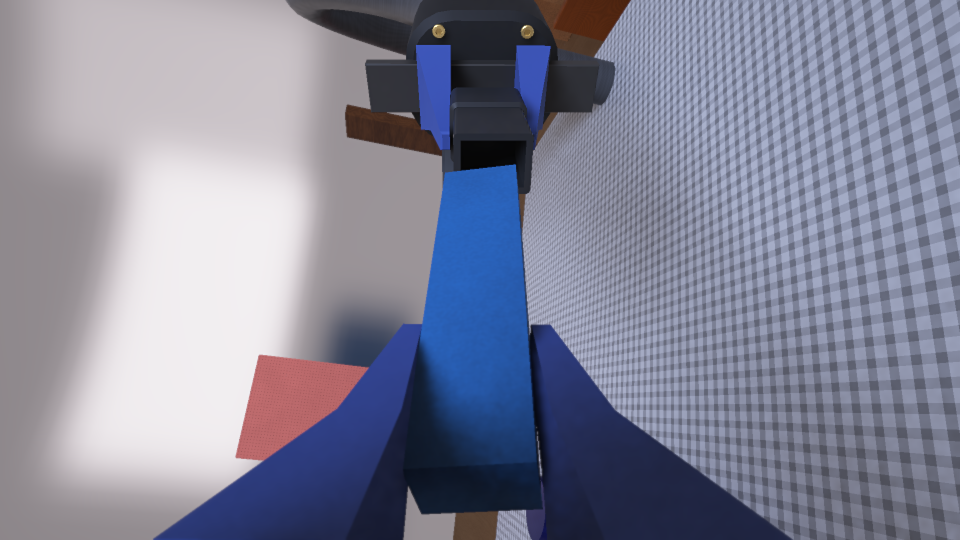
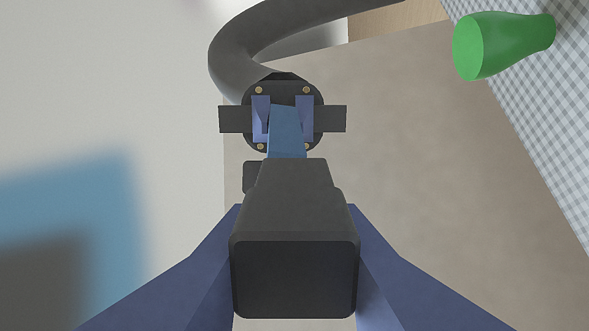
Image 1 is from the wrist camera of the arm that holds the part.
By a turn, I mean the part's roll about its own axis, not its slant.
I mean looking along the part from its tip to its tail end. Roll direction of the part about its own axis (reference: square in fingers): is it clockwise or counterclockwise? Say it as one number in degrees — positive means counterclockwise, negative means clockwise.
-8
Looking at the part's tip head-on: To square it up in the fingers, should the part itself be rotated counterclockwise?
yes
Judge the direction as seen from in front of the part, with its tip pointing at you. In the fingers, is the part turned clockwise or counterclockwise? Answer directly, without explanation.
clockwise
